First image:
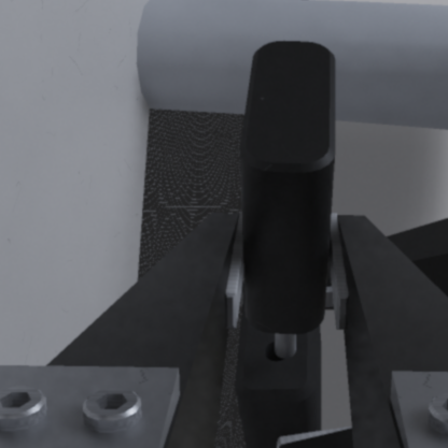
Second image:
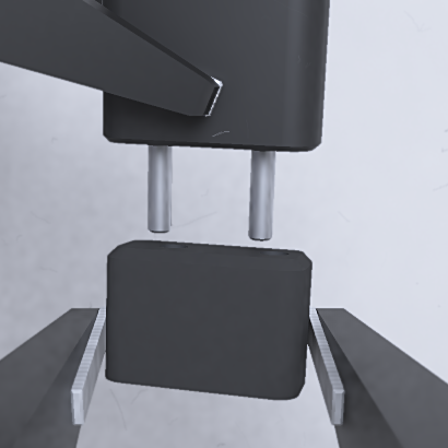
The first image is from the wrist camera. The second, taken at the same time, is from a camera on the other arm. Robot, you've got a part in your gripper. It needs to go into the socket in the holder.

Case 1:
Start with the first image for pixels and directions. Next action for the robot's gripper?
Tilt the part's tail end 5 degrees left, pivoting on its tip. Shift the part 1.8 mm left and 2.6 mm away from the camera. Then push it straight in.

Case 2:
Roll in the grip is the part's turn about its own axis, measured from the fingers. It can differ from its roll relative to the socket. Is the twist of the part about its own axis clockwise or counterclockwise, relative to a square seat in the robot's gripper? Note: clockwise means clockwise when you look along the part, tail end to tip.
clockwise

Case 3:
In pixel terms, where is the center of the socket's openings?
[278, 316]

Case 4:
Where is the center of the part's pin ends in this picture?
[287, 316]

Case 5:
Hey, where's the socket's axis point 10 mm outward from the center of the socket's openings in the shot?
[274, 286]

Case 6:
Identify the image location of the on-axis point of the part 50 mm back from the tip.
[290, 129]

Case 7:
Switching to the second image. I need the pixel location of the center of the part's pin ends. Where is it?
[208, 235]

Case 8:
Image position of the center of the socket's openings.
[223, 249]

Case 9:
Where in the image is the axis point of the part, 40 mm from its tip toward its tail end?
[214, 3]

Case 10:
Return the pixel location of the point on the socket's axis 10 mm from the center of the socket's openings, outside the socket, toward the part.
[225, 195]

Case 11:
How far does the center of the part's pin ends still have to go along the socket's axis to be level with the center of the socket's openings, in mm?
2.7 mm

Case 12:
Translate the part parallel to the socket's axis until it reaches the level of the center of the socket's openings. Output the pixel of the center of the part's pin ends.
[208, 250]

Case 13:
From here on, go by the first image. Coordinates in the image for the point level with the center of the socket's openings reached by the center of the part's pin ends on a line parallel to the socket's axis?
[288, 324]

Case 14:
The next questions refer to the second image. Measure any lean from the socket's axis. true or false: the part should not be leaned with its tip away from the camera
true

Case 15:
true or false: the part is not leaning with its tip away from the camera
false
